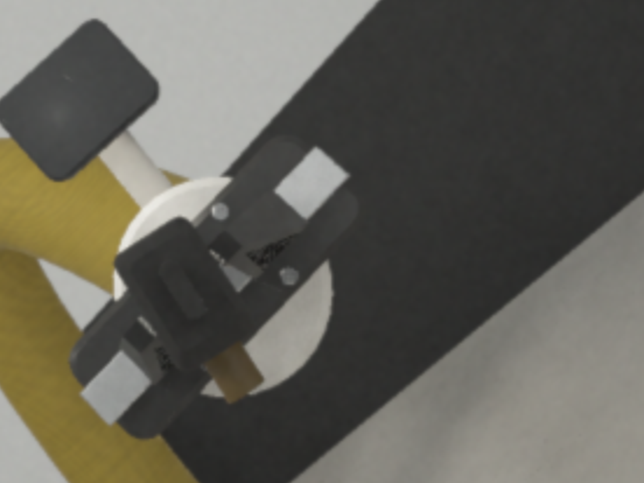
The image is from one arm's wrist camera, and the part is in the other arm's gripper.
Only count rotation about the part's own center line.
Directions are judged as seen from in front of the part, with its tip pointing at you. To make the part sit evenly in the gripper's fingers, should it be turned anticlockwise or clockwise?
anticlockwise
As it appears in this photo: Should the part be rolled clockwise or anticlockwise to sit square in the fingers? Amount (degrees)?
13° anticlockwise
